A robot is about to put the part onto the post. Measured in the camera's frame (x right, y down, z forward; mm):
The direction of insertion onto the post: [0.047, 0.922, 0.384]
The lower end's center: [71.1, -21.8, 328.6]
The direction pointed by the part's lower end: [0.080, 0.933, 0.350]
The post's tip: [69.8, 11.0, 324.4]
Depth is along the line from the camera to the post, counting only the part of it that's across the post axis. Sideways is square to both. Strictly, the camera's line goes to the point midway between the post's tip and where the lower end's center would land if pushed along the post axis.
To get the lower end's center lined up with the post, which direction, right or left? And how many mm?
right, 1 mm
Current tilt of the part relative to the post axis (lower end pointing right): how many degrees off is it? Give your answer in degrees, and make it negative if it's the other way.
+2
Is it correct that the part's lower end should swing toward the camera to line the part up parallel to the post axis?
no
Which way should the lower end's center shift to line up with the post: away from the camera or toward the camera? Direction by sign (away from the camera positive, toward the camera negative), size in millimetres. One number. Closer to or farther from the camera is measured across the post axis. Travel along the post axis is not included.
-17
